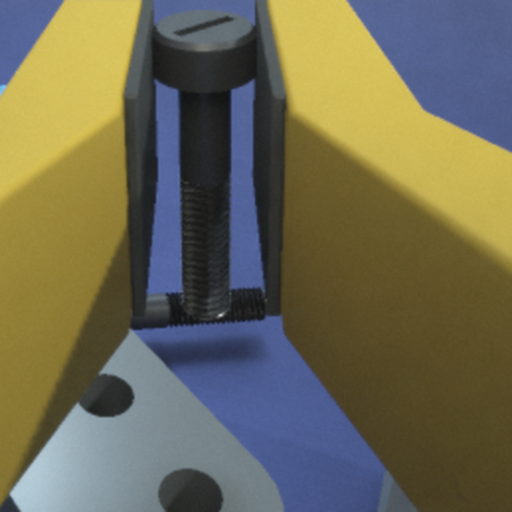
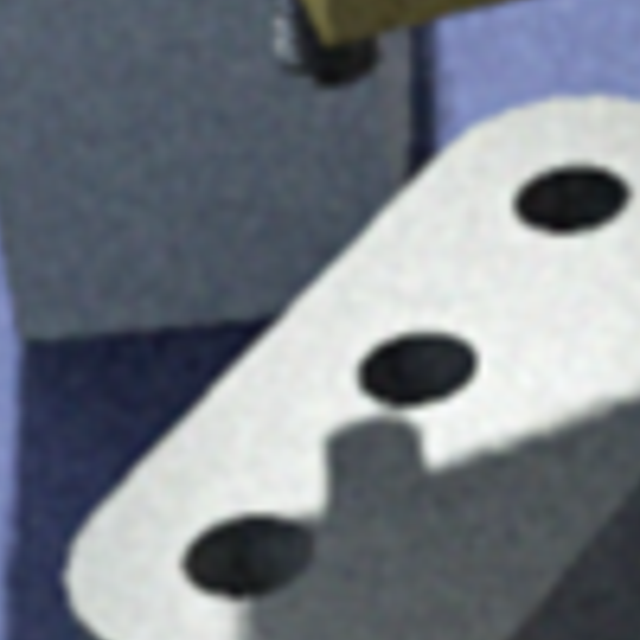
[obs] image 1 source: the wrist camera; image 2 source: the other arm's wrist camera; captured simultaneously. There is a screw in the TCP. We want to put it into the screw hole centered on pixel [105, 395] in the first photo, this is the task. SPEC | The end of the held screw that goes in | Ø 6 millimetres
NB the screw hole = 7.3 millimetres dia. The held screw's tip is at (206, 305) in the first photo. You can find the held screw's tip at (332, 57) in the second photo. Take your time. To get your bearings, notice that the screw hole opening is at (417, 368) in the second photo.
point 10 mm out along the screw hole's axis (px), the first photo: (112, 330)
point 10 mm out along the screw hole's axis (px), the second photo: (400, 230)
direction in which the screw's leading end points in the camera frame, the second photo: [-0.06, 0.80, 0.60]
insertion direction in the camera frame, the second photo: [0.00, 0.86, 0.51]
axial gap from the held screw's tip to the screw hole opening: 15.2 mm
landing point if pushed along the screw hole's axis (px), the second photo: (359, 265)
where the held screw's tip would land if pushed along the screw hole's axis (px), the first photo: (191, 405)
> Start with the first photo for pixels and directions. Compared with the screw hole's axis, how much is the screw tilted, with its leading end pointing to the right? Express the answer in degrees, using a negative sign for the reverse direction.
7
